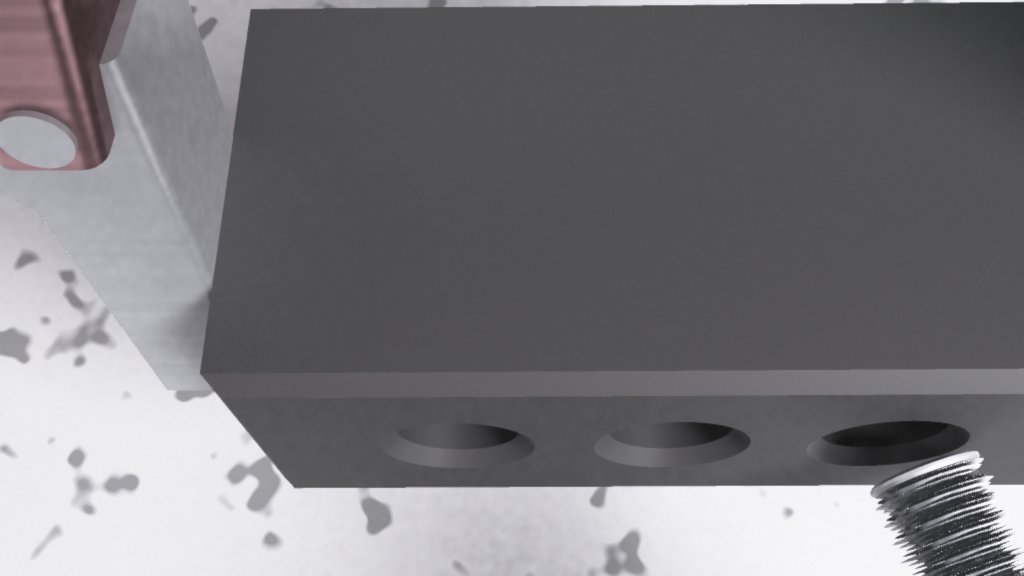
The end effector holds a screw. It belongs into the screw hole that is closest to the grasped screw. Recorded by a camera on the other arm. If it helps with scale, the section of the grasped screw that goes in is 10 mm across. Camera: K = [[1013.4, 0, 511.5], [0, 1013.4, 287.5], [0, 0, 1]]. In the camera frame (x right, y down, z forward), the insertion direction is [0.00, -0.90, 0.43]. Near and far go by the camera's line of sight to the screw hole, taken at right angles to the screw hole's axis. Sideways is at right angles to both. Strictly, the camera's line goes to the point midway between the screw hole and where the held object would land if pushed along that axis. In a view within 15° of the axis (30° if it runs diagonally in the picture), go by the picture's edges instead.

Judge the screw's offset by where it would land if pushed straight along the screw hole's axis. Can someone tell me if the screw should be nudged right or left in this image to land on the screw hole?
It should be nudged left.

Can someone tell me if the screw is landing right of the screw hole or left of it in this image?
It's landing right of it.

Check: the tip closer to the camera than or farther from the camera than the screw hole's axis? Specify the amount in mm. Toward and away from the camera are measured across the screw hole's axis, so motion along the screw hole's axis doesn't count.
Farther, 1.9 mm

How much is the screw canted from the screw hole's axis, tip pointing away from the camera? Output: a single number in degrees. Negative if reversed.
-7

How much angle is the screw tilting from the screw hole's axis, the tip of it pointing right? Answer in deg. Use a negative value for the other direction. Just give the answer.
-16

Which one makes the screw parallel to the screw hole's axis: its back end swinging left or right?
Left
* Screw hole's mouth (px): [886, 444]
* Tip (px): [921, 470]
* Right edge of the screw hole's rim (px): [952, 438]
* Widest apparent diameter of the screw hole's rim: 130 px
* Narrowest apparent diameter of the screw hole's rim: 34 px
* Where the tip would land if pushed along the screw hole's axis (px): [917, 447]
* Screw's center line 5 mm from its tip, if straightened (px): [932, 528]
